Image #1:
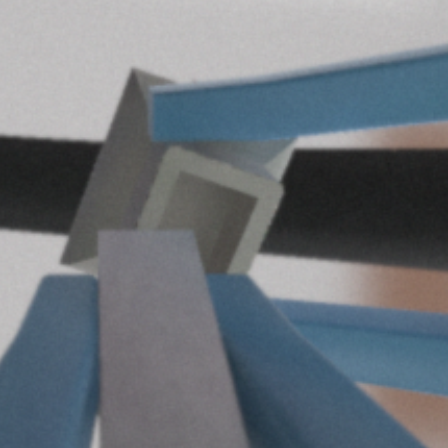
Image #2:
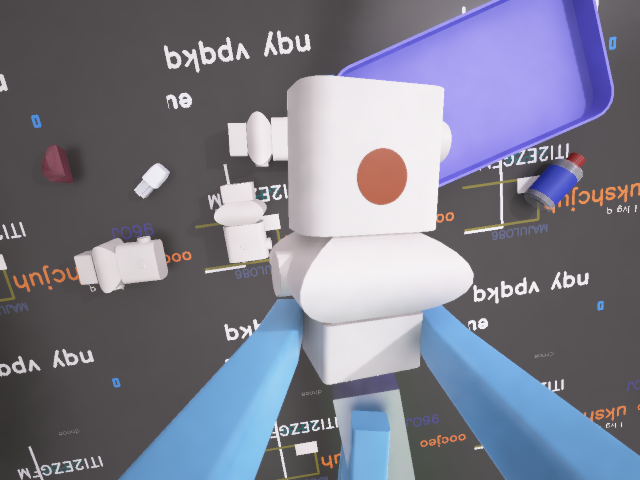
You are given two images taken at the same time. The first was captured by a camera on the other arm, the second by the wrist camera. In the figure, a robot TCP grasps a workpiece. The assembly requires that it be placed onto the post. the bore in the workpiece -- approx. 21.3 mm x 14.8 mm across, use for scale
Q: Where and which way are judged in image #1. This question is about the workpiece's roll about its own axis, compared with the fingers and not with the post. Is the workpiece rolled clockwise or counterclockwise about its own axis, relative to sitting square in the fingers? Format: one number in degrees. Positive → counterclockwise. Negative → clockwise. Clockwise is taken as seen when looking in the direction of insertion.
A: 20
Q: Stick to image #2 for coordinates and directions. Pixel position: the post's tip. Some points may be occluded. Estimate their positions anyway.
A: [363, 381]
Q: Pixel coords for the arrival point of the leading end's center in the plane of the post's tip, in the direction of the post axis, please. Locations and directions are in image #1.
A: [210, 288]
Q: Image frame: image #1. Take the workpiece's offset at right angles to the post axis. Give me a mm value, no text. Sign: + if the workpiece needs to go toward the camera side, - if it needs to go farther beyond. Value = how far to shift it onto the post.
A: 2
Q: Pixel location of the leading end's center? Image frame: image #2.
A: [358, 356]
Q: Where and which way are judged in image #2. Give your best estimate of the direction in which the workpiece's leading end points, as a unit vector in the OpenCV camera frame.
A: [0.00, 0.98, 0.18]
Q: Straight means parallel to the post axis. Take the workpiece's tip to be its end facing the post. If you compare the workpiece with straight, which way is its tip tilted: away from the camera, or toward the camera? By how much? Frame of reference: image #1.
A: Toward the camera, 11 degrees
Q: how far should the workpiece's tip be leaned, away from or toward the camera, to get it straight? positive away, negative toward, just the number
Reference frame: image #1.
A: +11°
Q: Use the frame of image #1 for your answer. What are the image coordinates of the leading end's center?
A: [197, 238]
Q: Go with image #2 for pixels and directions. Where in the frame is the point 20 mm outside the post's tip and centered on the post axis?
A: [352, 325]
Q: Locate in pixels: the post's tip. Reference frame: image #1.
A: [143, 287]
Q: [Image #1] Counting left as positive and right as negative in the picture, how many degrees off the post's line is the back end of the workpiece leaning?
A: 3°
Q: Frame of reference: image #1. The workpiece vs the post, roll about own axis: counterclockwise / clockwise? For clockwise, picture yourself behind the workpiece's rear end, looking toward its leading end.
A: counterclockwise
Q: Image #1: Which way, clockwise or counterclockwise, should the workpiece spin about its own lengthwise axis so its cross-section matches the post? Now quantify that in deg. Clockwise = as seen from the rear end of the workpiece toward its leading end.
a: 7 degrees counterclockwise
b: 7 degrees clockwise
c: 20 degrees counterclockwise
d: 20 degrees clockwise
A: d
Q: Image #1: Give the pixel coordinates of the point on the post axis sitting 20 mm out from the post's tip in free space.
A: [136, 224]
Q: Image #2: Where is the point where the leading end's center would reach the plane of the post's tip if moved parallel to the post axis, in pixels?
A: [367, 401]
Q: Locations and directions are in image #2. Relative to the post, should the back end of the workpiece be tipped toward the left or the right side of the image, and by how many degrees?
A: Toward the left side, 11 degrees
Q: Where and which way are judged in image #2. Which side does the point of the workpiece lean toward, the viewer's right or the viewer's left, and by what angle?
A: The viewer's left, 11°
